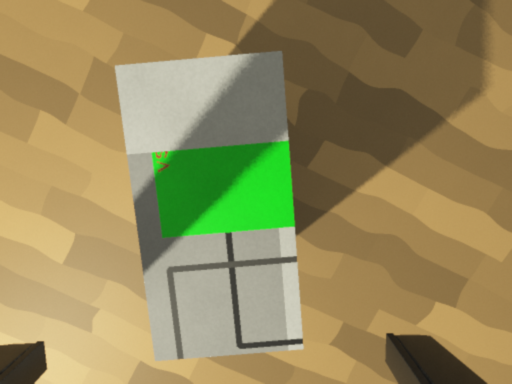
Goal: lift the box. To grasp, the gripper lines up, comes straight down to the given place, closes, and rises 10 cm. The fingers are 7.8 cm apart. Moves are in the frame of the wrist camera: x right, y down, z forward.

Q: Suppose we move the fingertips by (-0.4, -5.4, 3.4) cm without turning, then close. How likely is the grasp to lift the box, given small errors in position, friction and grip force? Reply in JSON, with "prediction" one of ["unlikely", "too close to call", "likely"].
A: {"prediction": "likely"}
